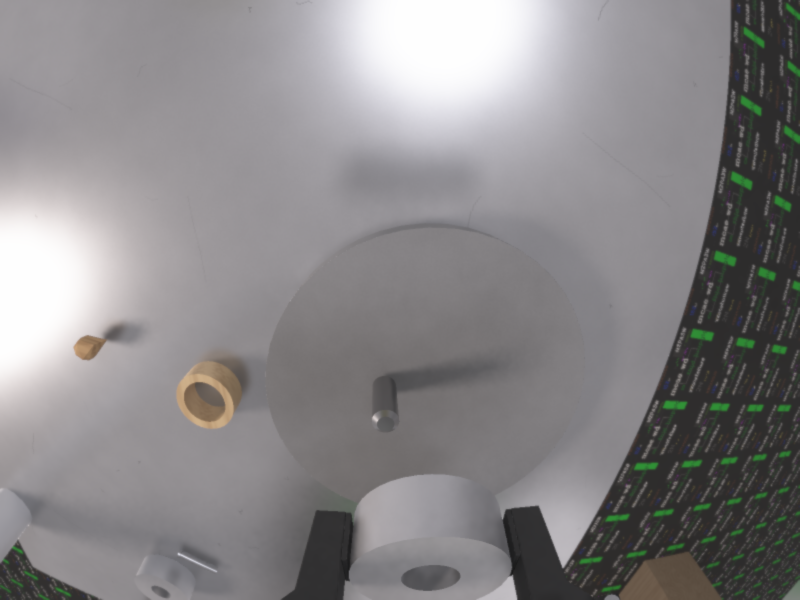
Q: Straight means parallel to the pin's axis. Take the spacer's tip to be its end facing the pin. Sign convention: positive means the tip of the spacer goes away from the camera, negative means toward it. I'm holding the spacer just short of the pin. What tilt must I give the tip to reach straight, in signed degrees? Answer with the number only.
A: 8

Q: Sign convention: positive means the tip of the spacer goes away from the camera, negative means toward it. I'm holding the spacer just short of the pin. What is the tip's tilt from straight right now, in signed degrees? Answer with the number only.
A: -8

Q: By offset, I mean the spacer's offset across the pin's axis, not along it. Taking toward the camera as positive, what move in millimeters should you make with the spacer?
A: 10 mm

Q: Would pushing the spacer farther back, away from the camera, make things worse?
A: Yes

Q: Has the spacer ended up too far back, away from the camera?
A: Yes

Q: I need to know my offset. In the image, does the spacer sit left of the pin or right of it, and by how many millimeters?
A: Right of it, 11 mm

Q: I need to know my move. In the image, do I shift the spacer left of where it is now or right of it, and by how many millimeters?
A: Left of it, 11 mm

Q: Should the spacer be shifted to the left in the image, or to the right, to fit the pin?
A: It should be shifted to the left.

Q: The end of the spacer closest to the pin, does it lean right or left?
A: It leans right.
